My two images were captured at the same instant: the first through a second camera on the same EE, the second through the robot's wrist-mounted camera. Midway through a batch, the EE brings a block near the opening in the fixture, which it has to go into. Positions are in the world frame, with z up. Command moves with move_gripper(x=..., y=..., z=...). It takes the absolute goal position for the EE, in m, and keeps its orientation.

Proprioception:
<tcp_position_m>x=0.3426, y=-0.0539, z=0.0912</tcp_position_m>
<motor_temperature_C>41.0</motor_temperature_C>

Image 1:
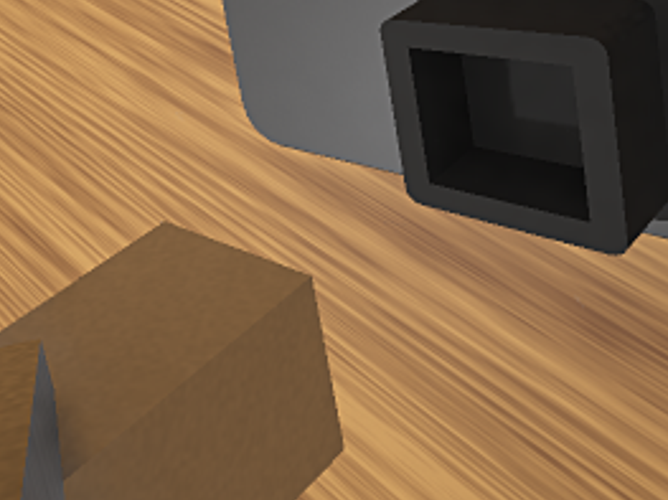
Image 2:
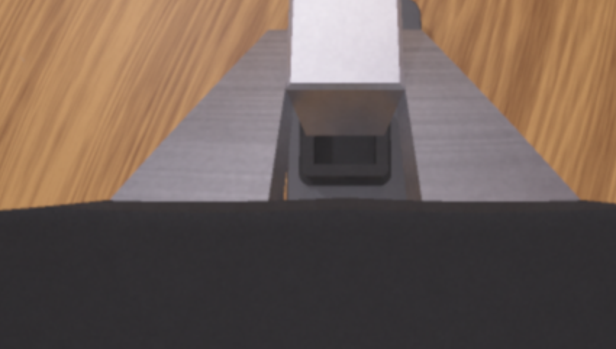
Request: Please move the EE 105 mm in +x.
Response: move_gripper(x=0.4476, y=-0.0539, z=0.0912)
